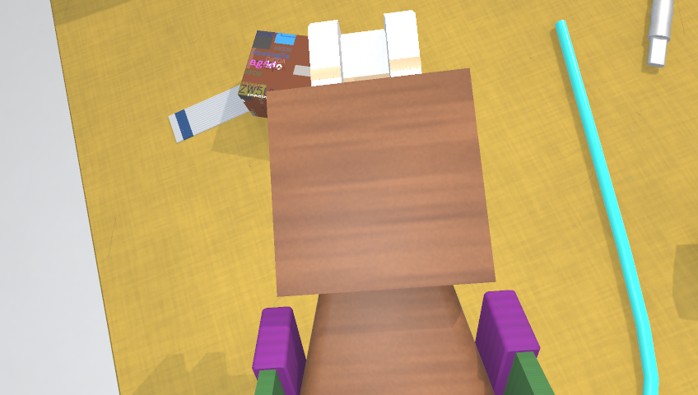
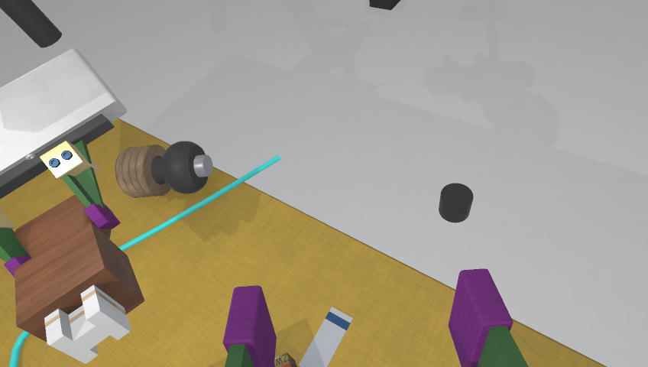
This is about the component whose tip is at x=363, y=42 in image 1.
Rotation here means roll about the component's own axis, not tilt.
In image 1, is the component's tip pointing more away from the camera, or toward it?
Away
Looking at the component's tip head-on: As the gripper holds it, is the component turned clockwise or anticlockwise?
Clockwise
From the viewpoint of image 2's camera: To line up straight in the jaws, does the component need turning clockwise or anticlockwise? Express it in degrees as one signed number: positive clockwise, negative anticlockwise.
-3
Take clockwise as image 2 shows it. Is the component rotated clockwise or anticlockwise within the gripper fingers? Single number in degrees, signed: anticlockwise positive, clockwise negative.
-3
